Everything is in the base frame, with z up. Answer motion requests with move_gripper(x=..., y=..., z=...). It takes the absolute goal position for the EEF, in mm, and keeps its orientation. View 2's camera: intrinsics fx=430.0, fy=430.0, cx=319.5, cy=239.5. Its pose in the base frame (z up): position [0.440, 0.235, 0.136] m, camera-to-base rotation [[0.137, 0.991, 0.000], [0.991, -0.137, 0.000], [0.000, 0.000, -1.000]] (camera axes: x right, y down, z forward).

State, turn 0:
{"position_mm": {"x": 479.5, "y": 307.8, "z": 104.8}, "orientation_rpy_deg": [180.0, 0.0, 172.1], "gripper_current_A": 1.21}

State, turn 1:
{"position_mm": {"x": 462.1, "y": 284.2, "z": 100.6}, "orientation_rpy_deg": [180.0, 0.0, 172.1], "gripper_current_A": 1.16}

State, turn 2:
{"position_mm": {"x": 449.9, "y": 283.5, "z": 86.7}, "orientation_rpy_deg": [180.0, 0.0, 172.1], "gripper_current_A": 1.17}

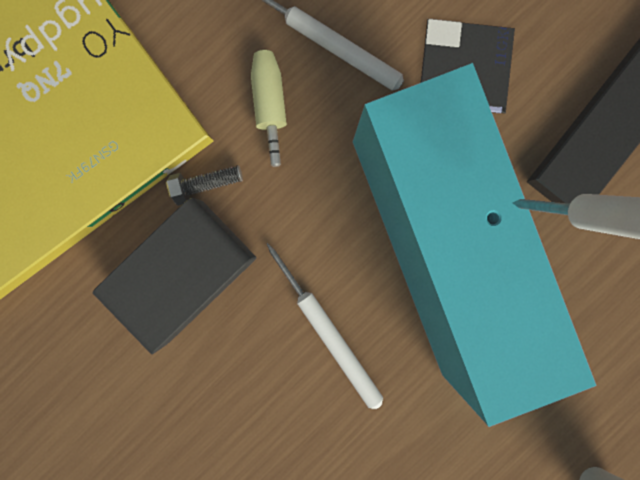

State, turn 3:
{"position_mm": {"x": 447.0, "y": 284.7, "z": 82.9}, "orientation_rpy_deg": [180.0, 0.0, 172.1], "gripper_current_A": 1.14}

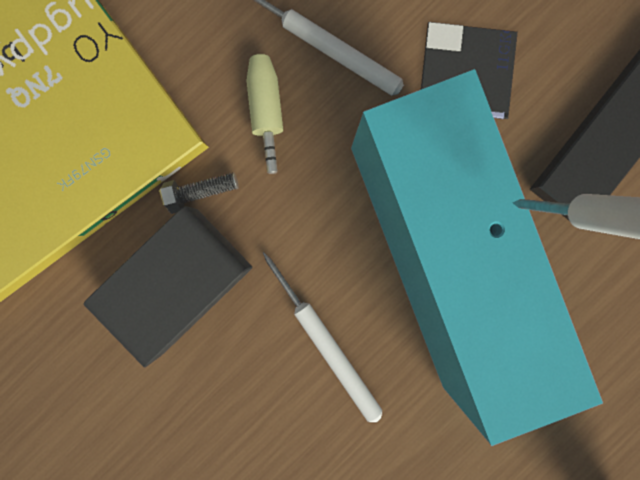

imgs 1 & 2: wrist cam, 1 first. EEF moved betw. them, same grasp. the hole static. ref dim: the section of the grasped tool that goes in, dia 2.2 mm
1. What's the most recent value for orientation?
[180.0, 0.0, 172.1]

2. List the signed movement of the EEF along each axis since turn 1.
{"x": -15.1, "y": 0.5, "z": -17.7}

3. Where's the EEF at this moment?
{"x": 447.0, "y": 284.7, "z": 82.9}
